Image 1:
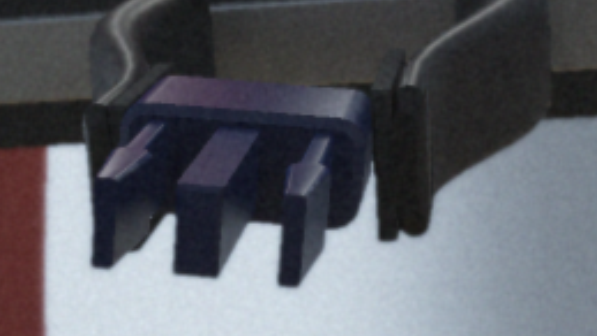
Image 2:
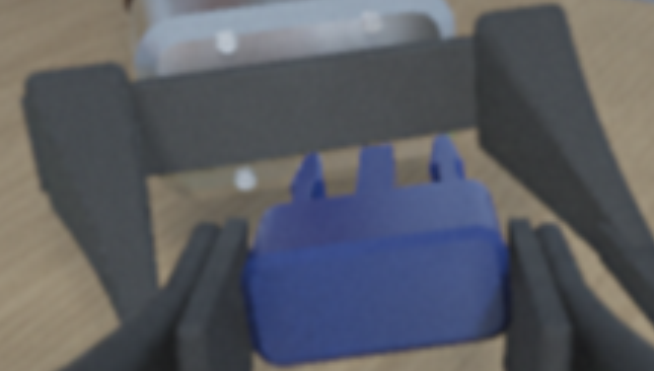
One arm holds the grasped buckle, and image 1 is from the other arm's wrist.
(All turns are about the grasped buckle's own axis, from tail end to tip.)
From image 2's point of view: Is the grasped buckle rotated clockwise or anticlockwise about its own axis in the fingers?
anticlockwise
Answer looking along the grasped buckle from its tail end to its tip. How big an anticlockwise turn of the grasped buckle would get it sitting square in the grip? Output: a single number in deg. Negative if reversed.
-8.0
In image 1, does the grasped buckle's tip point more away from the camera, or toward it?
toward
